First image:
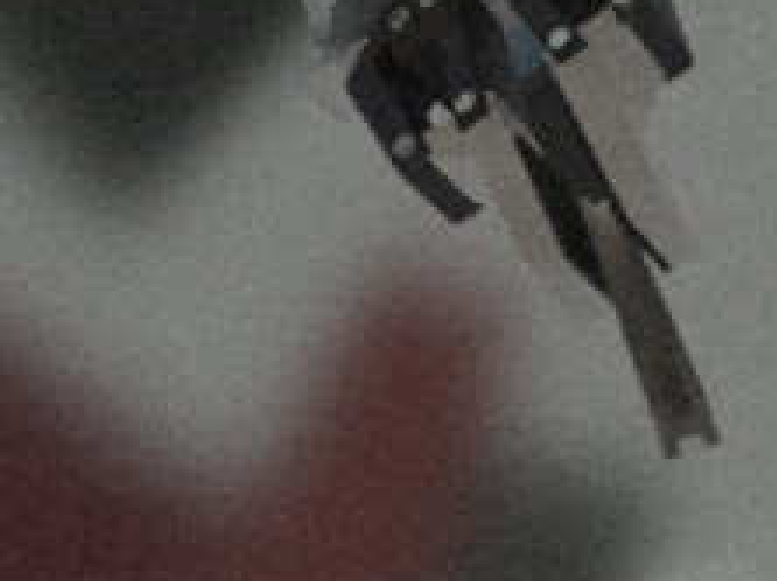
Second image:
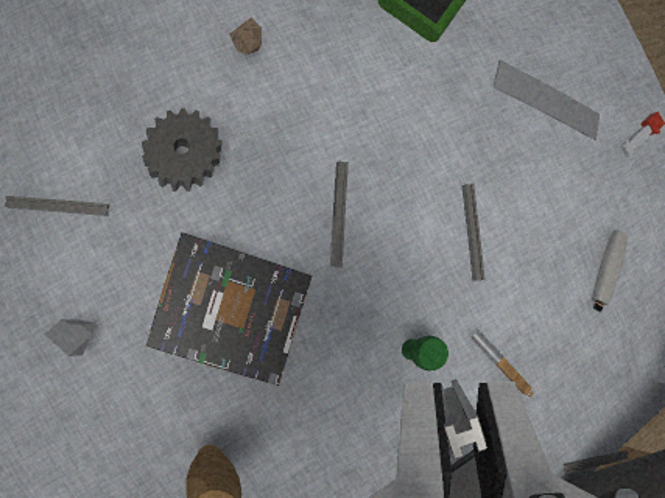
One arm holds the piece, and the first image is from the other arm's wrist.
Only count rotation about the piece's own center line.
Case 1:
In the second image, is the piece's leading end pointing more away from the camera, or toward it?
Away
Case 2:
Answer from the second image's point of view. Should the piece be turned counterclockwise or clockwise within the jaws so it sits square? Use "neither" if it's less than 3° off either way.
Clockwise
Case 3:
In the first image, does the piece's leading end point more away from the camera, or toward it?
Toward
